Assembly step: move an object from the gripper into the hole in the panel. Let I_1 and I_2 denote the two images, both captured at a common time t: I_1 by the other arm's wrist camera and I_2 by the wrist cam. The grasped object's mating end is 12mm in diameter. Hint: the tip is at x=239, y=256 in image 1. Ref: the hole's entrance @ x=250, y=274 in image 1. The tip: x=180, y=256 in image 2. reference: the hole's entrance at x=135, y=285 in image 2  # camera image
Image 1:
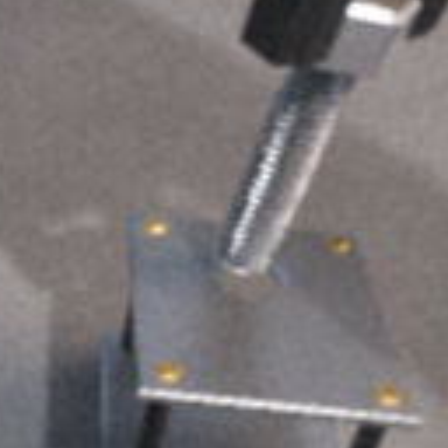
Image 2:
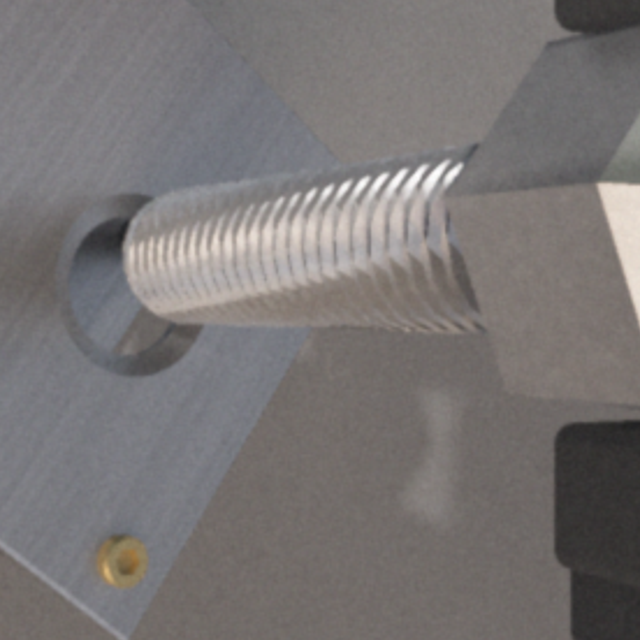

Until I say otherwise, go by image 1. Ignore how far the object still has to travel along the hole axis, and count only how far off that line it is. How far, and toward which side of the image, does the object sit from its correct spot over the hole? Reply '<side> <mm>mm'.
left 3.2mm

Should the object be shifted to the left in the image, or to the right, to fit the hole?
It should be shifted to the right.

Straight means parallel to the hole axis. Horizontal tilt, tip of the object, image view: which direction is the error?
Left

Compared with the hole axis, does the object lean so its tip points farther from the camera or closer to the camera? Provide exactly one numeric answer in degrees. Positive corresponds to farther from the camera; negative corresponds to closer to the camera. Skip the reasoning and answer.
3

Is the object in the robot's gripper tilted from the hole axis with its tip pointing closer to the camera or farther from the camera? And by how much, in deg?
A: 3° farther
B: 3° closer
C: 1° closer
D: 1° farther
A
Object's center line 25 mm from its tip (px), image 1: x=282, y=162
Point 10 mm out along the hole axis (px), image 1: x=261, y=236
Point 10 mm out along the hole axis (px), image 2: x=199, y=280
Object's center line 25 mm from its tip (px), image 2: x=338, y=247
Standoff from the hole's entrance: 4.1 mm
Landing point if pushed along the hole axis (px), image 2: x=155, y=259
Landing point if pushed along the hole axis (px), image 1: x=235, y=272
